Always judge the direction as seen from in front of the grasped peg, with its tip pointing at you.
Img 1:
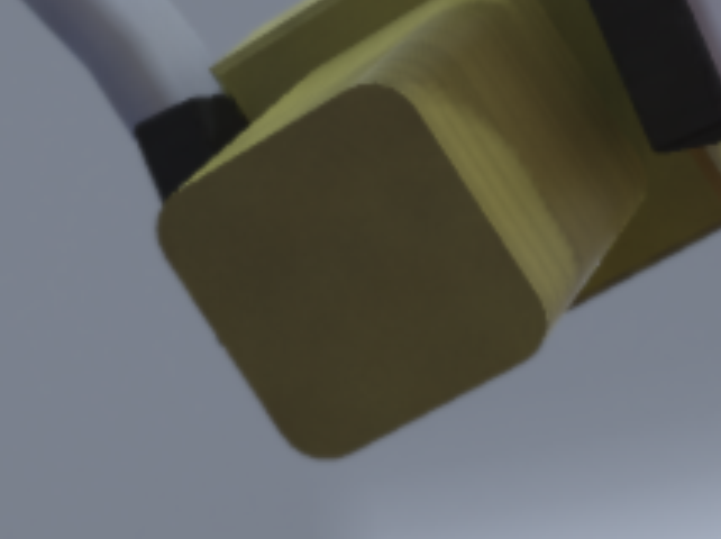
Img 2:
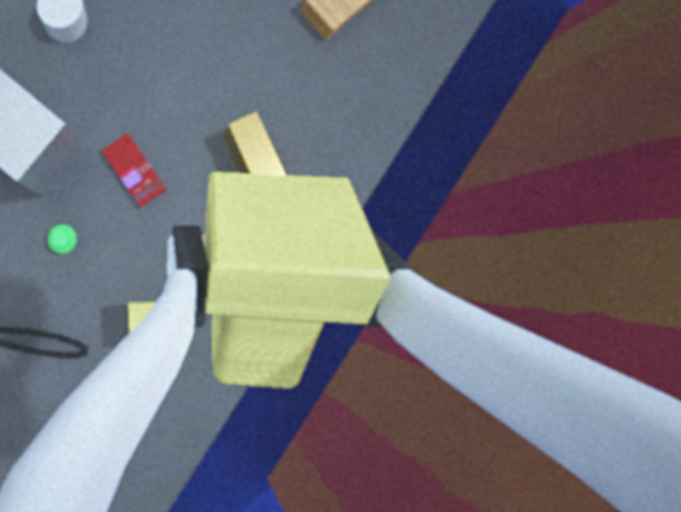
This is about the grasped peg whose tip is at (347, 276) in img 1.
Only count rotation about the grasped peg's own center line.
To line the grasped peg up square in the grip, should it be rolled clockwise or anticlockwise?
Clockwise
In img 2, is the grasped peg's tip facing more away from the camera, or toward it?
Away
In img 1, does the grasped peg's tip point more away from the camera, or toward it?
Toward
